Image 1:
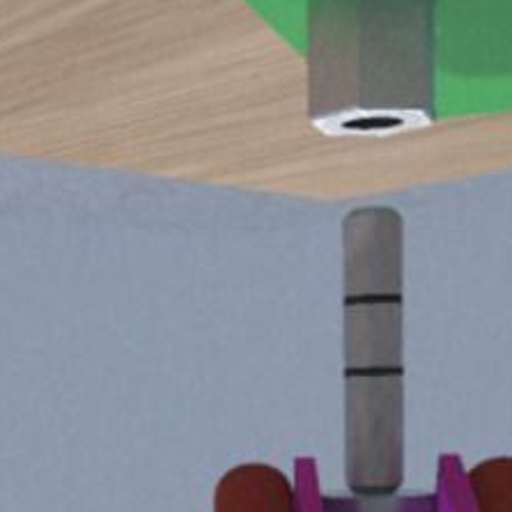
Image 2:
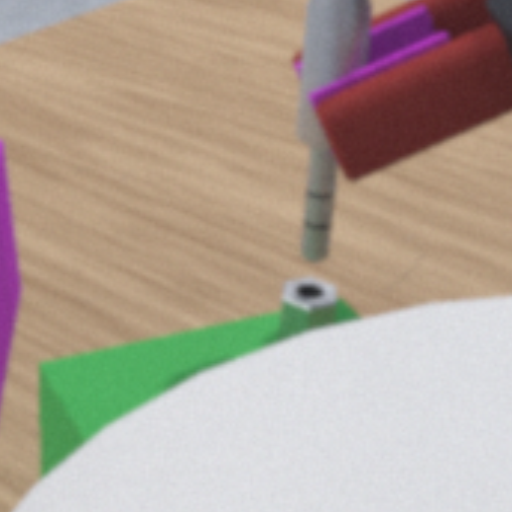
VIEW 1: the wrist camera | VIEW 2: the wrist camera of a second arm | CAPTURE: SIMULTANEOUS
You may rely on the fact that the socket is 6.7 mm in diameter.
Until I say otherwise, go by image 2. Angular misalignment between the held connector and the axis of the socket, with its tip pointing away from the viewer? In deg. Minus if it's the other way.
0
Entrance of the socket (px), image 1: (372, 122)
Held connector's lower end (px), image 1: (372, 209)
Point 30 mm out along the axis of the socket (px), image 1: (374, 410)
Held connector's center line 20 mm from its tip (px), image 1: (373, 400)
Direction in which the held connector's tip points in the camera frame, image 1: [-0.03, -0.99, -0.13]
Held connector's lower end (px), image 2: (313, 257)
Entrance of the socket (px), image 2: (309, 291)
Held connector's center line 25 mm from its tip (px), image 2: (324, 157)
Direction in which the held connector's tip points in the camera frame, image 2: [-0.04, 0.87, 0.50]
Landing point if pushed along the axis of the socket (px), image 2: (310, 291)
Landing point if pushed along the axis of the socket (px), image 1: (371, 122)
